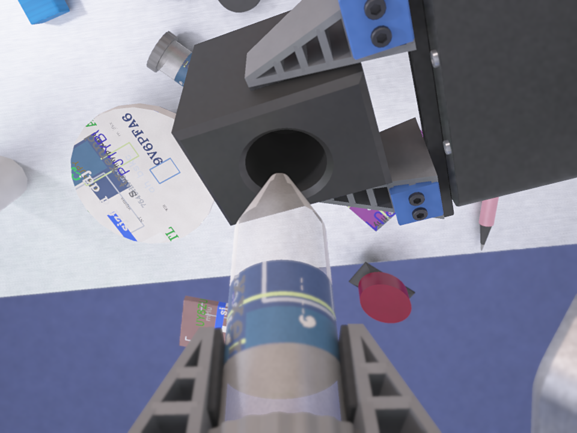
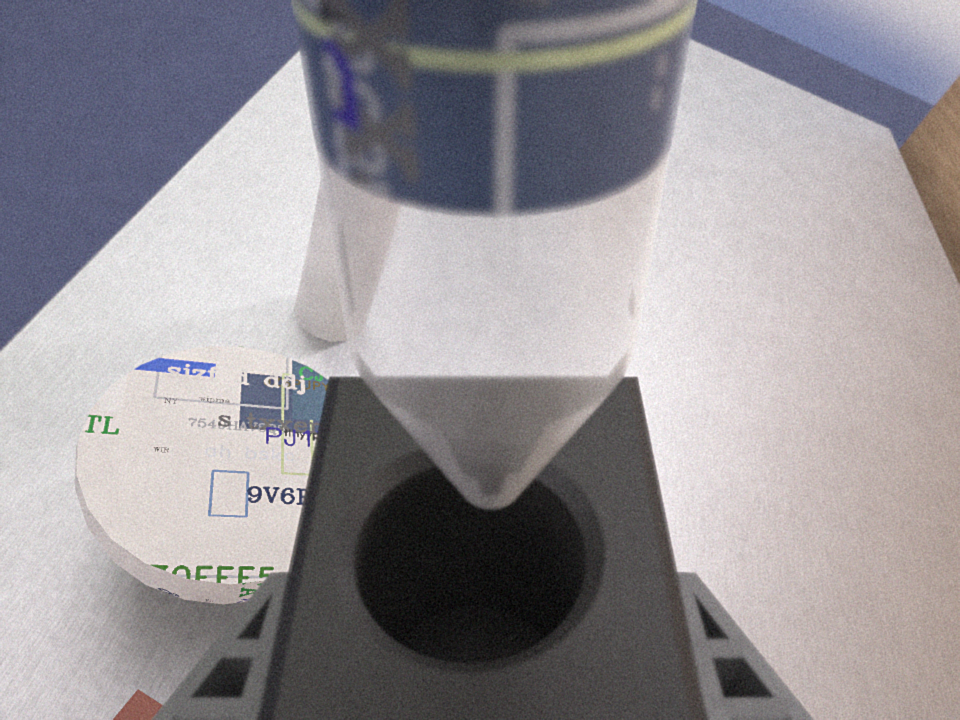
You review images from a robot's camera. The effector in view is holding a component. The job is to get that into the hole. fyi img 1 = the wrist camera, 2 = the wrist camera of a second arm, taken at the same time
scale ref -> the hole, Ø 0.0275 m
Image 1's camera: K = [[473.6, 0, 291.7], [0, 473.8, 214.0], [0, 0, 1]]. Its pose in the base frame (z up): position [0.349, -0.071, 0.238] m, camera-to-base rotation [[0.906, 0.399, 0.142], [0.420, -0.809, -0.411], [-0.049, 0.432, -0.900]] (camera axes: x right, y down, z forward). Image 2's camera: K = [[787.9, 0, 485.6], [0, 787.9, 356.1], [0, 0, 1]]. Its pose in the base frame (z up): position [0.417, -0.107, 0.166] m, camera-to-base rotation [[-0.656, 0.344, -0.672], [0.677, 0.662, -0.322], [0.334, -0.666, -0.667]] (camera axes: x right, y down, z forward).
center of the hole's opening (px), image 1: (286, 167)
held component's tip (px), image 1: (279, 180)
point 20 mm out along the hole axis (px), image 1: (287, 209)
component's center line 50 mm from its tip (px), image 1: (281, 316)
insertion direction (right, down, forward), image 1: [-0.03, -0.70, 0.71]
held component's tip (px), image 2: (490, 484)
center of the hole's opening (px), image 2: (469, 542)
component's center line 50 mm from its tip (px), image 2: (493, 22)
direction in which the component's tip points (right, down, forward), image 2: [0.00, 0.73, 0.68]
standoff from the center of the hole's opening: 8.8 mm
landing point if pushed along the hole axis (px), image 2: (490, 530)
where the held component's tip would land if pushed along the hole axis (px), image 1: (279, 163)

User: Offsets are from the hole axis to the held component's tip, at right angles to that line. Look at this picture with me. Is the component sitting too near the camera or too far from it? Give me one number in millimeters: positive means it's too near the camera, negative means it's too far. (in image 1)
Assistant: +1.8 mm

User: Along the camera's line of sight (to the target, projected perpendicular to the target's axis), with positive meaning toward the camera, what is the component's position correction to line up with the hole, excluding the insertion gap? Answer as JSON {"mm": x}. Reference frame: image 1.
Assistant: {"mm": -1.8}

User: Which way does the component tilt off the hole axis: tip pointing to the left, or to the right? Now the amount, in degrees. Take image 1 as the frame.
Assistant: 0.0 degrees
